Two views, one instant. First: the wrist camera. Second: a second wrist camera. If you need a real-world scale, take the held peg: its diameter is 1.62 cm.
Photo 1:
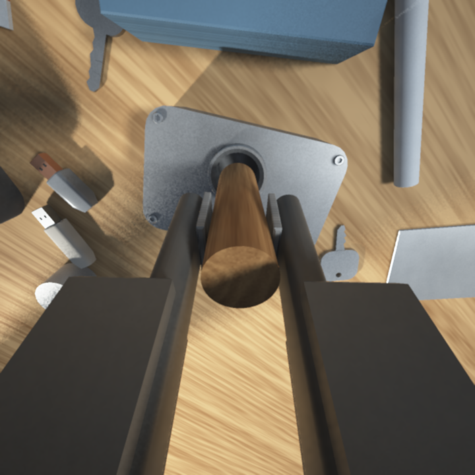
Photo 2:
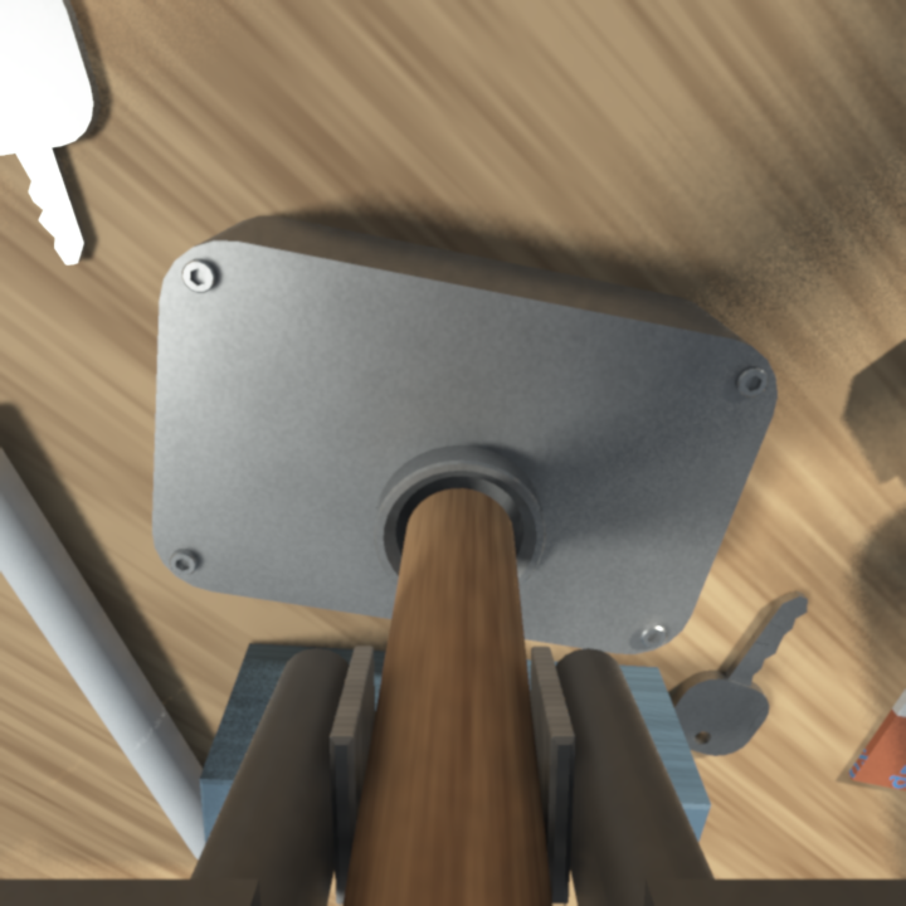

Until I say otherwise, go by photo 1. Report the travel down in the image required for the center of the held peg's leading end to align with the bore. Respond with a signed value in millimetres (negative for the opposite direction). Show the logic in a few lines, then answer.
Tip at [237, 181], bore at [237, 176]
Gap along the axis ≈ 1.9 mm
Pushed straight in, it lands at [237, 180]
Its miss has a component of 3.6 px down in the image
Scale that way ≈ 2.24 px/mm
Offset = 3.6 / 2.24 = 1.6 mm
Answer: -1.6
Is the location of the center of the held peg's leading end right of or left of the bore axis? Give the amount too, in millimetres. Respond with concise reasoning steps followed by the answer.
Tip at [237, 181], bore at [237, 176]
Gap along the axis ≈ 1.9 mm
Pushed straight in, it lands at [237, 180]
Its miss has a component of 0.1 px right
Scale that way ≈ 2.24 px/mm
Offset = 0.1 / 2.24 = 0.0 mm
Answer: 0.0 mm
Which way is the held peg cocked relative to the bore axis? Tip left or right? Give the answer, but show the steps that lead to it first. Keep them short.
Tip at [237, 181]
50 mm back along its center line: [239, 239]
If it were straight, that would be at [232, 233]
The difference has a component of 7.0 px right
At about 3.87 px/mm, that's 7.0 / 3.87 = 1.8 mm
Its back end leans asin(1.8 / 50) = 2° that way, so its tip points left
Answer: left
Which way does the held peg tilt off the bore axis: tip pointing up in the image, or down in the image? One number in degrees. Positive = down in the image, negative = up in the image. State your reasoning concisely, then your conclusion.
Tip at [237, 181]
50 mm back along its center line: [239, 239]
If it were straight, that would be at [232, 233]
The difference has a component of 6.4 px down in the image
At about 3.43 px/mm, that's 6.4 / 3.43 = 1.9 mm
Its back end leans asin(1.9 / 50) = 2° that way, so its tip points up in the image
Answer: -2
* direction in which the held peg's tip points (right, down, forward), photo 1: [-0.01, -0.50, 0.86]
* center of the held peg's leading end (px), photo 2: [459, 536]
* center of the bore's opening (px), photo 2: [460, 539]
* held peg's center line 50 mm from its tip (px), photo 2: [450, 811]
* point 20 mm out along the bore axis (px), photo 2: [463, 620]
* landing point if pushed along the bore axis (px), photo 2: [459, 530]
